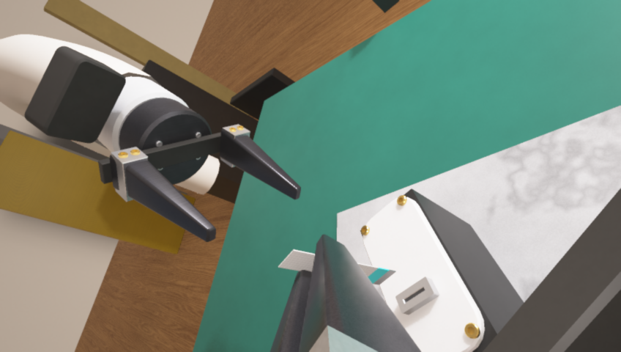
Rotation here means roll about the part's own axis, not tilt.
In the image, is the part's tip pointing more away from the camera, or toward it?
away
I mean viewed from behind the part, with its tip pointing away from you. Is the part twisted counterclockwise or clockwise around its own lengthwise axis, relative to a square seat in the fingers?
clockwise
